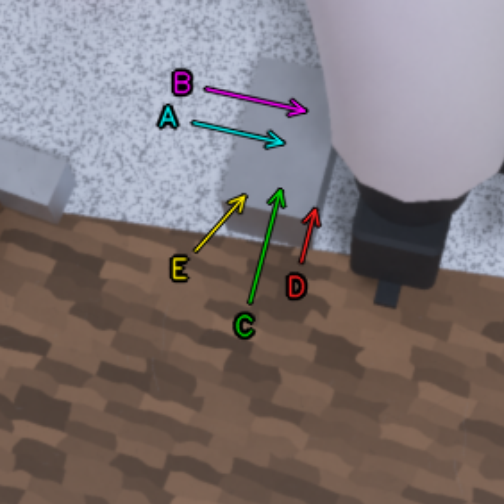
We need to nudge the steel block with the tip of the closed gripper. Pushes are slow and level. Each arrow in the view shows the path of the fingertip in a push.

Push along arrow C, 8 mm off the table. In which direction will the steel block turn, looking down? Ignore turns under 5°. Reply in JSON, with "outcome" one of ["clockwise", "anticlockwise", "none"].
{"outcome": "none"}
